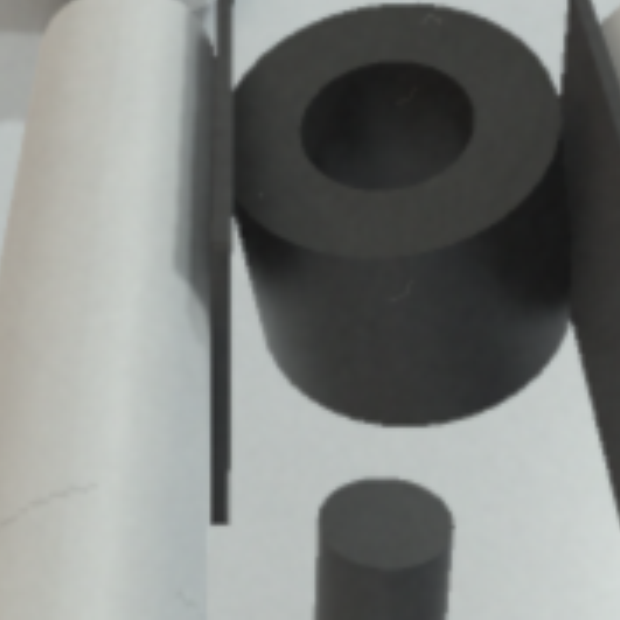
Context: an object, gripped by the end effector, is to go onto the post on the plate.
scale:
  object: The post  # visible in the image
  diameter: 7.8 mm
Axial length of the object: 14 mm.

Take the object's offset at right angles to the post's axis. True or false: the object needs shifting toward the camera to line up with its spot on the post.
True
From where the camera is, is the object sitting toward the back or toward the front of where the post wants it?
back
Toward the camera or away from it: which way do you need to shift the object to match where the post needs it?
Toward
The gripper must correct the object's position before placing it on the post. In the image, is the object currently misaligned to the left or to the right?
To the right
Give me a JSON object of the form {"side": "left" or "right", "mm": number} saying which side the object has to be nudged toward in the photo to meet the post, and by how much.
{"side": "left", "mm": 0.9}
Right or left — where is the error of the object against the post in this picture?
Right
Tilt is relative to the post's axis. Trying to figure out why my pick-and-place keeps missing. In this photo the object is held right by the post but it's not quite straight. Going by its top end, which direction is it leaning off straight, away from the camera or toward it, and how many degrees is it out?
Toward the camera, 17°
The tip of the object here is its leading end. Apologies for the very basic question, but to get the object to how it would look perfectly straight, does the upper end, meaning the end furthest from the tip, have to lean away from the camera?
Yes
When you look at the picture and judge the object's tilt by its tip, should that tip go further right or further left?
The tip should go further left.
